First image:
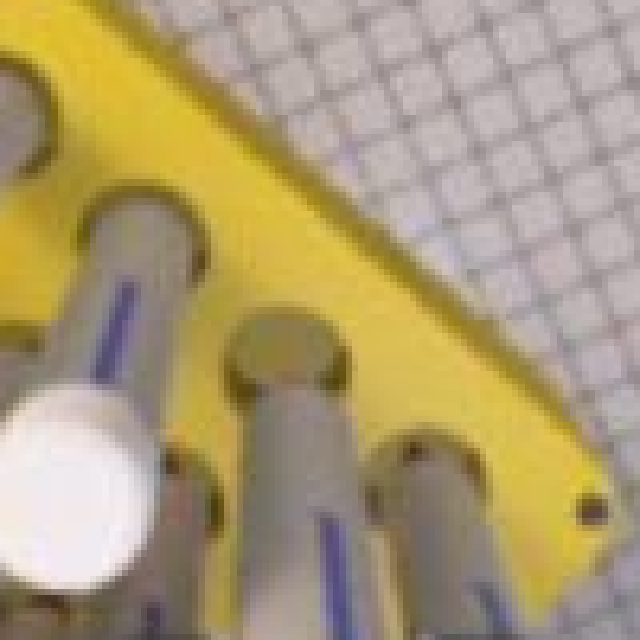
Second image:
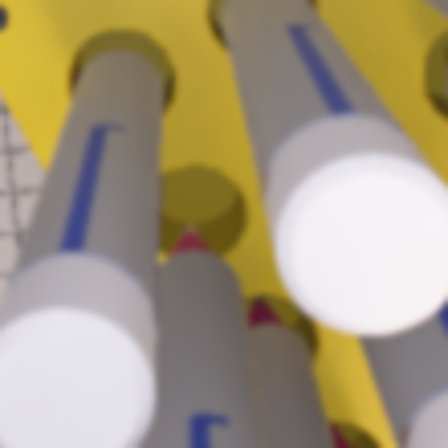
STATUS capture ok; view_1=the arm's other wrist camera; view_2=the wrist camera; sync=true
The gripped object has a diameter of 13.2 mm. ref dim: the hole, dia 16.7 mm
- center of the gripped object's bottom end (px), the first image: (292, 378)
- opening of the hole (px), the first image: (286, 369)
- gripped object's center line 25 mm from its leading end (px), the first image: (296, 434)
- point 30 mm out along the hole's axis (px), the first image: (290, 434)
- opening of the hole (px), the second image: (195, 215)
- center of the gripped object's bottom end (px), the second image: (190, 229)
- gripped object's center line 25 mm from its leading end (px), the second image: (193, 291)
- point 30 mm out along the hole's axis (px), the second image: (199, 287)
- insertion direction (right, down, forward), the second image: [0.06, -0.18, 0.98]
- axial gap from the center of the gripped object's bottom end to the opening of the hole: 6.2 mm
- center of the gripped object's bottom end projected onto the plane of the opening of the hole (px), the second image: (190, 216)
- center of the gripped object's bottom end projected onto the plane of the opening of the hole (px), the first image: (291, 366)
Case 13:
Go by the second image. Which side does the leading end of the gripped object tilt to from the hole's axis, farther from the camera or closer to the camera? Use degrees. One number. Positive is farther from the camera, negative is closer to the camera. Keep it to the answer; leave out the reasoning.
0
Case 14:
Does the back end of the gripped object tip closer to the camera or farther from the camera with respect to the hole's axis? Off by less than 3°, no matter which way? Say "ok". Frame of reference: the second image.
ok
